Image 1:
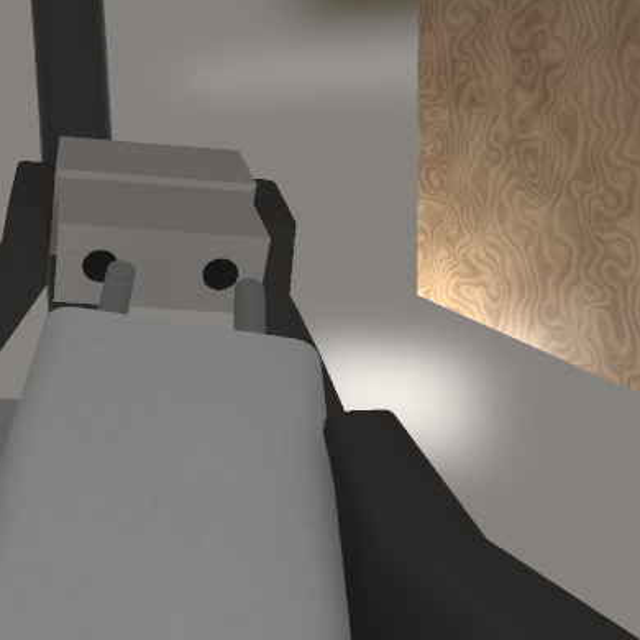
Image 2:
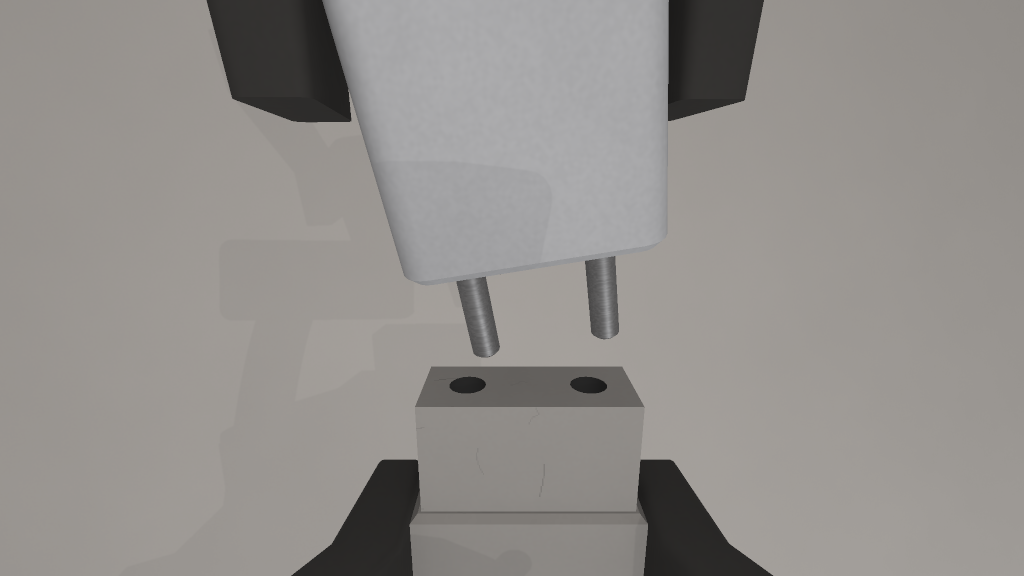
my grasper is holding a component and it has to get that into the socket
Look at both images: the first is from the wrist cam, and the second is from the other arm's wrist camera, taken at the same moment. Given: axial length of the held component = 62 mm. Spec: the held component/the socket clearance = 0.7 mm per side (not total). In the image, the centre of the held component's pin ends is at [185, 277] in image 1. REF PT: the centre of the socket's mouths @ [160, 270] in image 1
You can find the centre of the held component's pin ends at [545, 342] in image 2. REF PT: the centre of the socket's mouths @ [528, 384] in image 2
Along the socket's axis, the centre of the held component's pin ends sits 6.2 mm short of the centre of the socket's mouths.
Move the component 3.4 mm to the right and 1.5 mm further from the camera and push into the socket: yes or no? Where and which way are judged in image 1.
No. That move goes the wrong way. Swing the component's rear end 12.3 deg to the right and 10.0 deg nearer to the camera, pivoting on its tip. Move the component 3.4 mm to the left and 1.5 mm further from the camera. Then slide it straight in.

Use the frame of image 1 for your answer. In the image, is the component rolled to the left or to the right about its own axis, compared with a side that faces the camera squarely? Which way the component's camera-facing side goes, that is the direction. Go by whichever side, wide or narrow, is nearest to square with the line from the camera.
right

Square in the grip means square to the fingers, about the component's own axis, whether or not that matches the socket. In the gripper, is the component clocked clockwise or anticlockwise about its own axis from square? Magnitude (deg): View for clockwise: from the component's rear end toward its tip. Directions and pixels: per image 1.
4.7 deg clockwise
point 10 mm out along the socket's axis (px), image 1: [166, 304]
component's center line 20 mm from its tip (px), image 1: [174, 383]
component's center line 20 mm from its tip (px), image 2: [528, 224]
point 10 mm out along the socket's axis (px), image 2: [528, 324]
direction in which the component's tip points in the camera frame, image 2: [0.15, 0.87, 0.46]
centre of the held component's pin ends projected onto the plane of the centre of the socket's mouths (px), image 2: [545, 378]
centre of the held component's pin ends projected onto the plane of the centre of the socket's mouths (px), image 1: [180, 258]

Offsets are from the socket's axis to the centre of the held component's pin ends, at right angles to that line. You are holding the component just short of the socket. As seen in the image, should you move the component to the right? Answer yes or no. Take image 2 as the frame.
No

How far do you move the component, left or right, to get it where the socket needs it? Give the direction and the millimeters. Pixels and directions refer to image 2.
2.7 mm left
